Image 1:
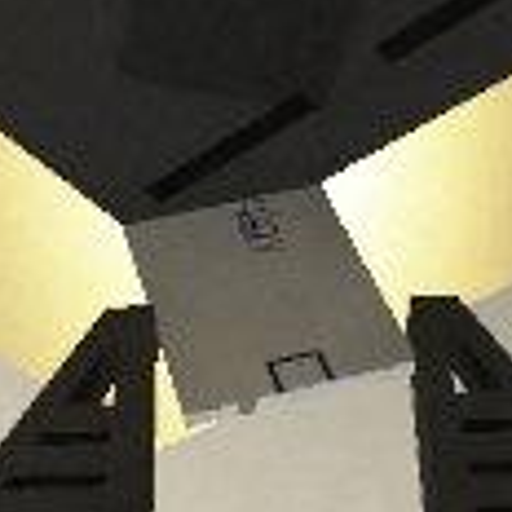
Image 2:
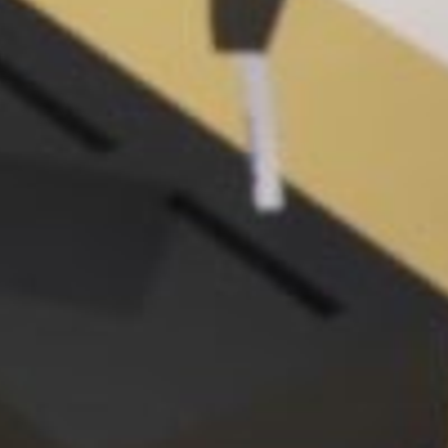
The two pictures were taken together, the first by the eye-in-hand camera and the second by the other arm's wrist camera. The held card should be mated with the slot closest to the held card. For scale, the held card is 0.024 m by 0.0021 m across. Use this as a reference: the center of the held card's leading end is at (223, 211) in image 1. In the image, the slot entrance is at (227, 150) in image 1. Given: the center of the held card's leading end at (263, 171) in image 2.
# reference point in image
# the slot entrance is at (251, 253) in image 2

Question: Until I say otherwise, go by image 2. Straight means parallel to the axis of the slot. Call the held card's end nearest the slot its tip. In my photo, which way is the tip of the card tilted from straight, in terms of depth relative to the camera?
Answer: Toward the camera

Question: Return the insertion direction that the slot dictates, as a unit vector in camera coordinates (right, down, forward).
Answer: [-0.01, 0.85, 0.52]

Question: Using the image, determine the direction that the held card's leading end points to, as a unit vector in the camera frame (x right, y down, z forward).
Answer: [0.14, 0.95, 0.27]

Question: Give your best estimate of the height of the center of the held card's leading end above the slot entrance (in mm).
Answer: 10

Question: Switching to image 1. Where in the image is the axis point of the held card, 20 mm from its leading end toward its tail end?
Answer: (270, 317)

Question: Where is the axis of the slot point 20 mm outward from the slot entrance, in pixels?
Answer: (226, 274)

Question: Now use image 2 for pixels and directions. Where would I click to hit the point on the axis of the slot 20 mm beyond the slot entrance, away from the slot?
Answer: (268, 78)

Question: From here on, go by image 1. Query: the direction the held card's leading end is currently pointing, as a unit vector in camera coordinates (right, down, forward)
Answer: [-0.27, -0.67, 0.69]

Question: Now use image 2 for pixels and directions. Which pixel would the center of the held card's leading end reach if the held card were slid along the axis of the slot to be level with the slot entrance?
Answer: (254, 256)

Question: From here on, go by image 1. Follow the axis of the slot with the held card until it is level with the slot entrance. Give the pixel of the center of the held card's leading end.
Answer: (223, 152)

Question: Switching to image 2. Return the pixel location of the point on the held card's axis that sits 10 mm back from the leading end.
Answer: (252, 72)

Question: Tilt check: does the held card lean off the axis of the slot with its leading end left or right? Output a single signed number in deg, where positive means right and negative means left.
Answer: 11

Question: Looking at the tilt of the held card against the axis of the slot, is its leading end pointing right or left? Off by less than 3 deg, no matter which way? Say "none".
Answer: right

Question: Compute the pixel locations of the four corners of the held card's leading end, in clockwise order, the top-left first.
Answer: (245, 137), (266, 135), (281, 207), (259, 210)

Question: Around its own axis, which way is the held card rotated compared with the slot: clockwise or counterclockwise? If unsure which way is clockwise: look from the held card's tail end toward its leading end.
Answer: clockwise

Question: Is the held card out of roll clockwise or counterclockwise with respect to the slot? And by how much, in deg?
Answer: 36 deg clockwise

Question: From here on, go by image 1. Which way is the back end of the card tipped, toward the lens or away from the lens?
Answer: Toward the lens

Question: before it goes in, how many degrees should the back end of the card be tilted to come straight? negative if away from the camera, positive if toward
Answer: -11°
